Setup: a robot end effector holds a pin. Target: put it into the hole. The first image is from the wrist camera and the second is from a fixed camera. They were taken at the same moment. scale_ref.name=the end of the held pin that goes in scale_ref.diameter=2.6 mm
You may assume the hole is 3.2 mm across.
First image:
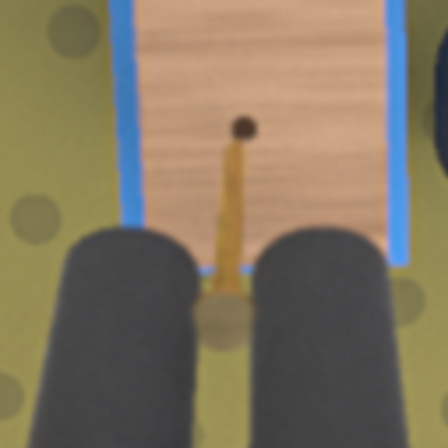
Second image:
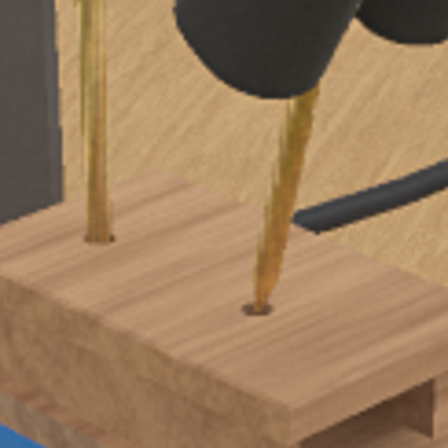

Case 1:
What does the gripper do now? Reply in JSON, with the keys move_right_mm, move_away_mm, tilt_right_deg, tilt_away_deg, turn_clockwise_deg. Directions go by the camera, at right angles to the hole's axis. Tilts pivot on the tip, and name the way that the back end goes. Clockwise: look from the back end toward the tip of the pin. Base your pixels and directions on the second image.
{"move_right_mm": -0.1, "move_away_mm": 1.5, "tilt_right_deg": -10, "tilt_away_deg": 13, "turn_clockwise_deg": 0}
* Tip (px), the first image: (236, 139)
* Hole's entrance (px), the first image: (244, 129)
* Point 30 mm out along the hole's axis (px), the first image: (245, 166)
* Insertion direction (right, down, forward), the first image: [-0.02, -0.17, 0.99]
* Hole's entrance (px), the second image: (257, 309)
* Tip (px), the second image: (258, 310)
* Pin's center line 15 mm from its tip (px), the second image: (285, 178)
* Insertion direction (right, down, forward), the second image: [0.01, 0.81, 0.58]
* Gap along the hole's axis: 1 mm
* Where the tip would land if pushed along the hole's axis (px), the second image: (258, 316)
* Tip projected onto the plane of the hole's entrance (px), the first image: (236, 139)
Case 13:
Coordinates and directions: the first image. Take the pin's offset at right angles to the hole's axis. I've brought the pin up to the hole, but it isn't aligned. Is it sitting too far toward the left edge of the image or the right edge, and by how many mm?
The left edge, 1 mm
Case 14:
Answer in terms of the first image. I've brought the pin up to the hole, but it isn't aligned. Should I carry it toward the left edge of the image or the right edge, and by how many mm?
The right edge, 1 mm
